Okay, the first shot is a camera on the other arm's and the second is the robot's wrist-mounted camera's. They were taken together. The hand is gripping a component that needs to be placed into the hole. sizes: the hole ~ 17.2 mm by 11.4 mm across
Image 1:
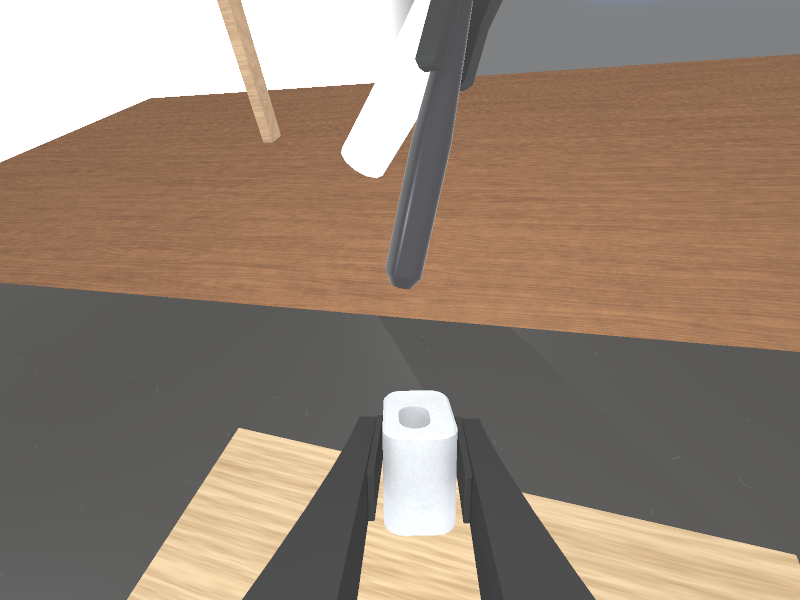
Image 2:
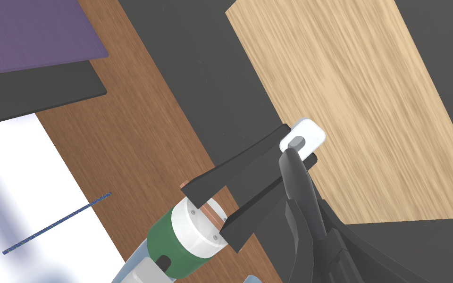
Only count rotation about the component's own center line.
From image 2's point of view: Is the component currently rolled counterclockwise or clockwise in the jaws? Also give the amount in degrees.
25 deg clockwise
